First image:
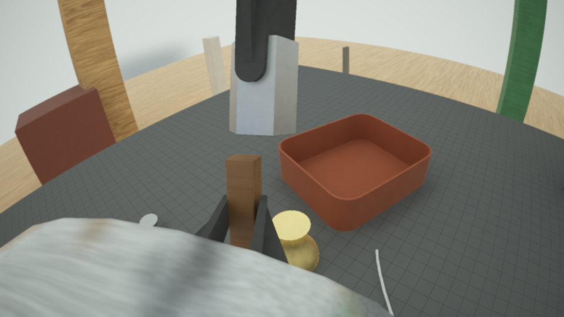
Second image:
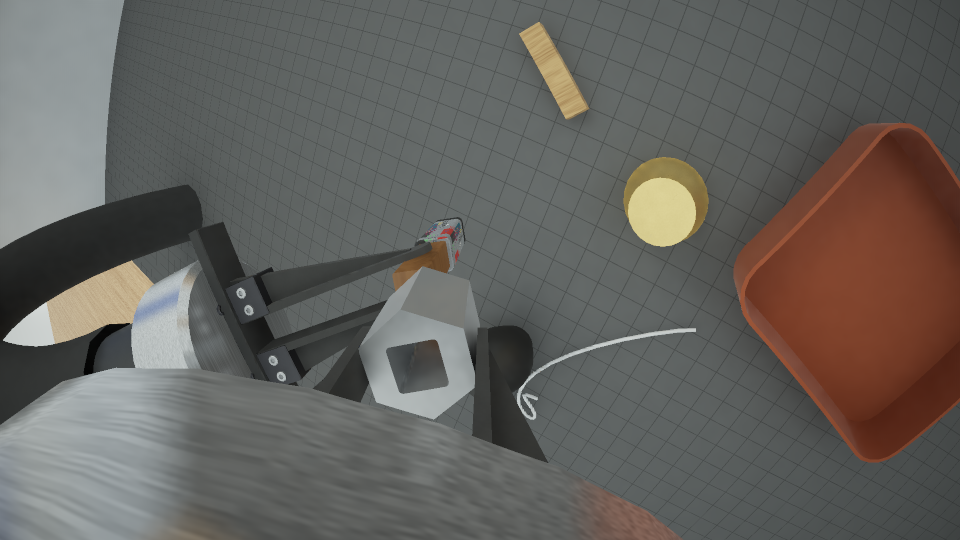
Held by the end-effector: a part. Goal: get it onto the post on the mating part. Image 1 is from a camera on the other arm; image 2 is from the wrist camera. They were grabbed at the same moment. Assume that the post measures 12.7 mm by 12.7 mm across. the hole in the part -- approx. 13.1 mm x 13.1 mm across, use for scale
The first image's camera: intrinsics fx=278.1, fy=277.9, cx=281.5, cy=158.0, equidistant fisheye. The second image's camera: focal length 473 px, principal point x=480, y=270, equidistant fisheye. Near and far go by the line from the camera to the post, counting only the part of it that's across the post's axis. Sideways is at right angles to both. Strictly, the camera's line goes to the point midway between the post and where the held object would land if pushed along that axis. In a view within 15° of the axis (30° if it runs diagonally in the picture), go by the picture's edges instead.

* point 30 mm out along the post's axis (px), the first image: x=243, y=88
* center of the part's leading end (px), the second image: x=434, y=310
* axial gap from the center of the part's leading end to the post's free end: 10.1 mm
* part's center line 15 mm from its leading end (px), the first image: x=262, y=99
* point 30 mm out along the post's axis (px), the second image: x=393, y=317
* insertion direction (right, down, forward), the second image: [0.05, -0.24, 0.97]
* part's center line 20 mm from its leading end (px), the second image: x=427, y=334
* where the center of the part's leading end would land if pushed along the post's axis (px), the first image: x=261, y=154
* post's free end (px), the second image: x=412, y=288
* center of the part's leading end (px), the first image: x=261, y=132
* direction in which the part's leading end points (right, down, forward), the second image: [0.01, -0.26, 0.97]
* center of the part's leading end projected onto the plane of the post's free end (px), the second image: x=438, y=301

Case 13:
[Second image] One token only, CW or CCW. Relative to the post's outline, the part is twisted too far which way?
CCW

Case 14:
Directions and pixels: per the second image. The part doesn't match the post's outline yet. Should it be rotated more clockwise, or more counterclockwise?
It should be rotated more clockwise.
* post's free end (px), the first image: x=243, y=157

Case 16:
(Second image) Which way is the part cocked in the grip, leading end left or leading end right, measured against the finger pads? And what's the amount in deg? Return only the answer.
0°

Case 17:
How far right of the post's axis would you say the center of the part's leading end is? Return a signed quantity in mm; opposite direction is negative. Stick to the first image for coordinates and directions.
8.0
